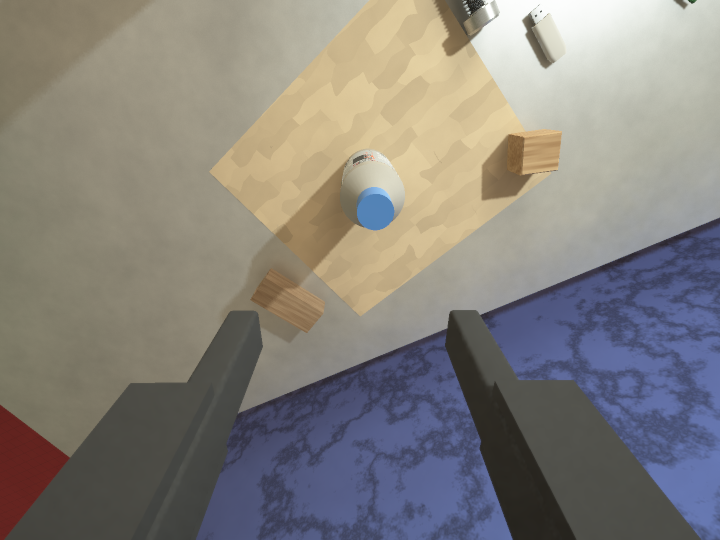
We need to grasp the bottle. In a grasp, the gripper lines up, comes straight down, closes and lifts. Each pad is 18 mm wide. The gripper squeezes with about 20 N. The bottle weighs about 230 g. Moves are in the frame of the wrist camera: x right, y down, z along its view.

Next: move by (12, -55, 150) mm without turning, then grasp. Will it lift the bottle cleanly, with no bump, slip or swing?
No.

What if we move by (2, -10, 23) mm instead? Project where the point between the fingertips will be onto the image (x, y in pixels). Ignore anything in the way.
(360, 298)

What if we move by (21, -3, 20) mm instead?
(402, 315)
